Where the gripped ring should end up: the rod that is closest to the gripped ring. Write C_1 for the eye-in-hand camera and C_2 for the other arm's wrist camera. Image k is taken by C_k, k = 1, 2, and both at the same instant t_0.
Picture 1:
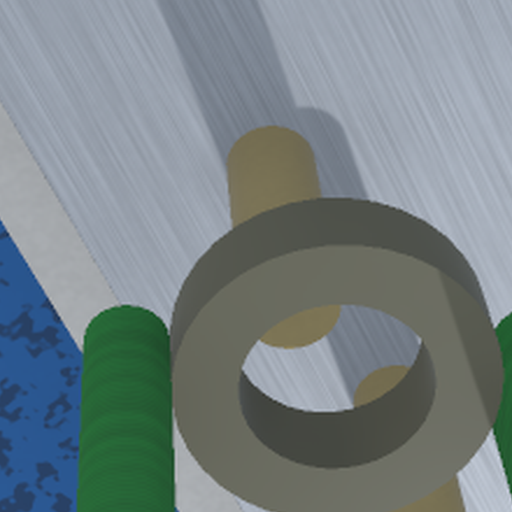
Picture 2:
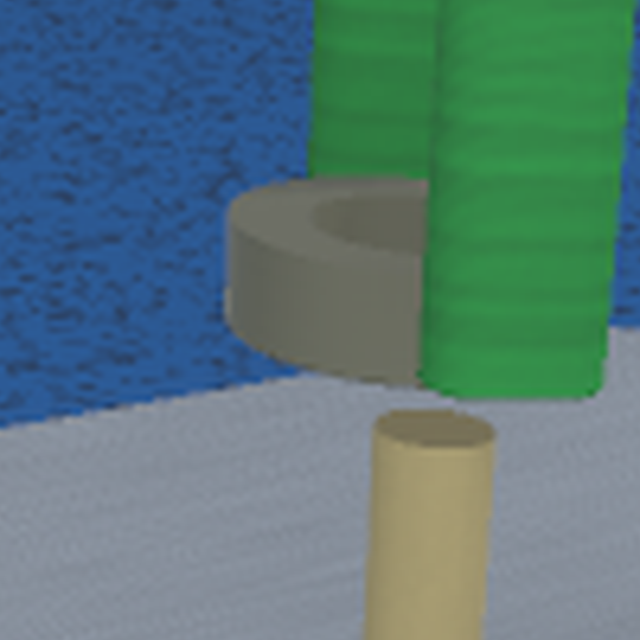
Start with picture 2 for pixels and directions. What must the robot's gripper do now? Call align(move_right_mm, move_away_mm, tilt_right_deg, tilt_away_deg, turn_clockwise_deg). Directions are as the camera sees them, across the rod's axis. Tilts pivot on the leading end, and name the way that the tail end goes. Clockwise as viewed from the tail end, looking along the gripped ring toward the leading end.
align(1.5, -1.8, 0, 0, 0)
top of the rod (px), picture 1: [290, 306]
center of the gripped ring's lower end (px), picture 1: [328, 334]
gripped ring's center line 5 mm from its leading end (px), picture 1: [335, 376]
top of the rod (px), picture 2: [435, 428]
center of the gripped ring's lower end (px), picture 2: [414, 333]
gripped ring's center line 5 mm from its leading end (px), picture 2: [419, 248]
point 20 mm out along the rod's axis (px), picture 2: [455, 81]
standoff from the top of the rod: 5 mm
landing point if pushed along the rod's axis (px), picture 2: [410, 416]
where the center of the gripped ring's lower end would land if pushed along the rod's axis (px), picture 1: [321, 294]

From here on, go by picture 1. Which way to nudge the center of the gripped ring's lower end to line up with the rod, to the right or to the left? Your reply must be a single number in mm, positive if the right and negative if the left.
-2

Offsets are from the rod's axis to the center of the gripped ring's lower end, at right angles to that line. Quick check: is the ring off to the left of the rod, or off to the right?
It's off to the right.
